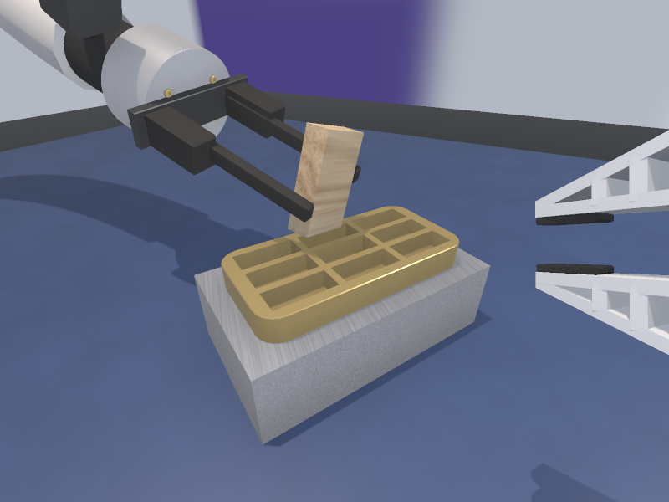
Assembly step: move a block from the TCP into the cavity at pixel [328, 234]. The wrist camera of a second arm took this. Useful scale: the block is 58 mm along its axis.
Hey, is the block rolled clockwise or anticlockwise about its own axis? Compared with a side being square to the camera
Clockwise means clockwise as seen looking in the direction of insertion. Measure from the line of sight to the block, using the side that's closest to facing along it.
clockwise
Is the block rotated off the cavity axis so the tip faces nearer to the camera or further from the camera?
nearer
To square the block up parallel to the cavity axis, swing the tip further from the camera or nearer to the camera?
further
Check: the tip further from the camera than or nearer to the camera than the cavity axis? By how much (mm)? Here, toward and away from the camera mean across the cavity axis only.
4.7 mm nearer
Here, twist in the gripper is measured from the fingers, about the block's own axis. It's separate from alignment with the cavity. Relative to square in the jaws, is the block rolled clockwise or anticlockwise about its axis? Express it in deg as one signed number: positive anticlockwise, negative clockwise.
-2
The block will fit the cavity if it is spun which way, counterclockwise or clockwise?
clockwise
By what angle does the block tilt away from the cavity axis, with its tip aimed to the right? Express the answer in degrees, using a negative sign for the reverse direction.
-12
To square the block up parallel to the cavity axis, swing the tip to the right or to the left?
right
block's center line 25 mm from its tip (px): (324, 187)
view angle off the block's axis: 70°
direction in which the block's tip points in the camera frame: [-0.22, 0.89, 0.39]
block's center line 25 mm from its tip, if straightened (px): (314, 188)
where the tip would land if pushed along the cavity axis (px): (315, 238)
